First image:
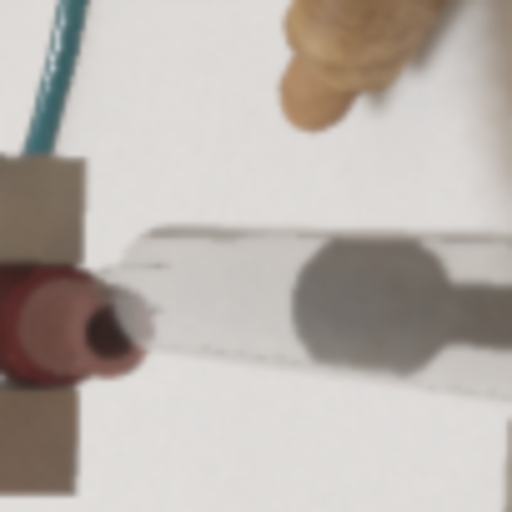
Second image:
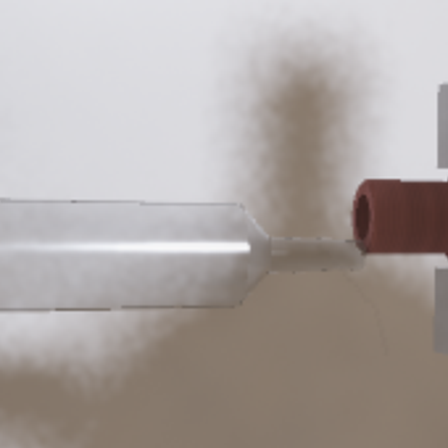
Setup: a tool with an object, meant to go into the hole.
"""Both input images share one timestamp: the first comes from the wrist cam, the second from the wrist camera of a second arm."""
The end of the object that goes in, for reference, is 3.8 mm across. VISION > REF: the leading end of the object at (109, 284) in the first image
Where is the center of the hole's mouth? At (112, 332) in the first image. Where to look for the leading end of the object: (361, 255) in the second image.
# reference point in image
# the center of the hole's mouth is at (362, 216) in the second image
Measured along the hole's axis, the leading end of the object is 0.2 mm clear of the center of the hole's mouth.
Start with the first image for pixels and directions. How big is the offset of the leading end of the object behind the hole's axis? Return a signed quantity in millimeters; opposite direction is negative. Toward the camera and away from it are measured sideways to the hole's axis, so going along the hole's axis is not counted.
-0.8
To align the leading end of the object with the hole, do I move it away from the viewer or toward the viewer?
away
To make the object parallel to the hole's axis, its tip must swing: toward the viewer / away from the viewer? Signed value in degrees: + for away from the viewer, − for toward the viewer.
1
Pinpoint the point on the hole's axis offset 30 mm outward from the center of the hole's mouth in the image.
(274, 353)
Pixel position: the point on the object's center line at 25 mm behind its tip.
(244, 295)
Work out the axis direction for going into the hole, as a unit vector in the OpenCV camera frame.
[-0.62, -0.02, 0.79]
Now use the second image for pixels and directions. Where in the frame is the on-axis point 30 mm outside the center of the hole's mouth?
(55, 212)
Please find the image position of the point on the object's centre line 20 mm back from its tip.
(164, 255)
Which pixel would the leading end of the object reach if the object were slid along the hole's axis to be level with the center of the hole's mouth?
(363, 255)
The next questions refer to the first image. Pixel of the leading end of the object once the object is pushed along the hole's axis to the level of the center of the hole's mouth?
(108, 283)
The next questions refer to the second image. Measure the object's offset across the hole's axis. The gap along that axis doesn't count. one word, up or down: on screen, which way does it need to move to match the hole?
up
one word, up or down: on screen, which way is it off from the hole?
down
